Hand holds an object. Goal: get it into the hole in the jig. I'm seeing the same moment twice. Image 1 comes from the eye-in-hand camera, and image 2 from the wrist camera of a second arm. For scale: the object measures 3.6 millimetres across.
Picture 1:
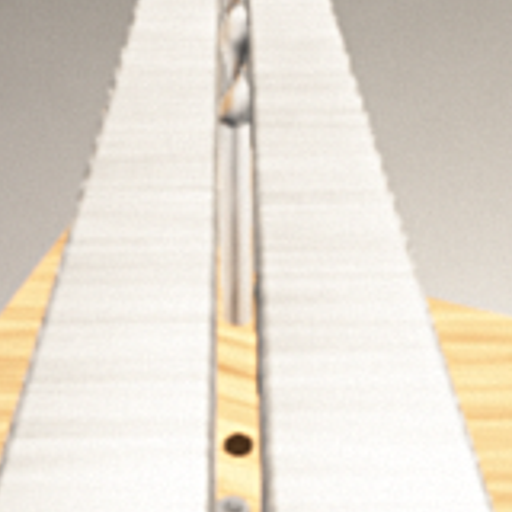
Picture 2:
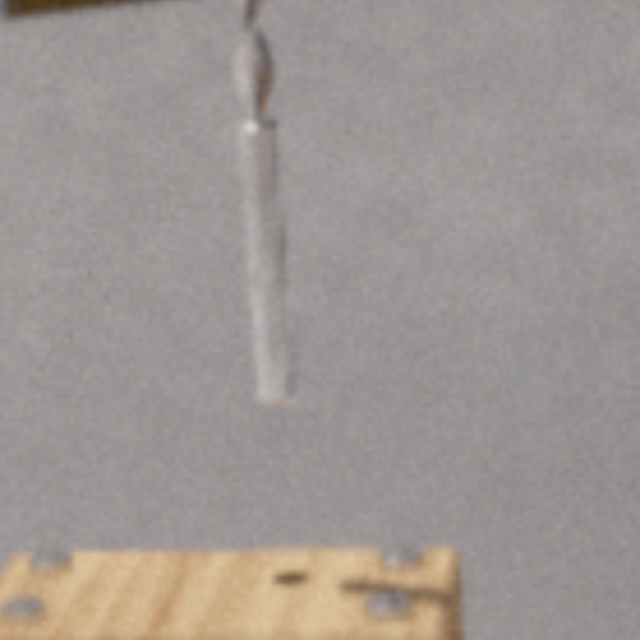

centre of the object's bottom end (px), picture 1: [237, 318]
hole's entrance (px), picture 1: [238, 444]
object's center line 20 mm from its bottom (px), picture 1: [235, 173]
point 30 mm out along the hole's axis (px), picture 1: [236, 238]
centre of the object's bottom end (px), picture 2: [277, 400]
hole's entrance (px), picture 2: [291, 578]
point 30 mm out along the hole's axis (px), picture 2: [271, 286]
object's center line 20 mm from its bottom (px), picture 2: [263, 198]
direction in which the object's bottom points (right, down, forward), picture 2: [0.07, 0.95, 0.32]
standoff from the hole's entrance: 18.6 mm
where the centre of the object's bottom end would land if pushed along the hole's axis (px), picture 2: [290, 578]
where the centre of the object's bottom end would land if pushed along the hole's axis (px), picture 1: [238, 443]
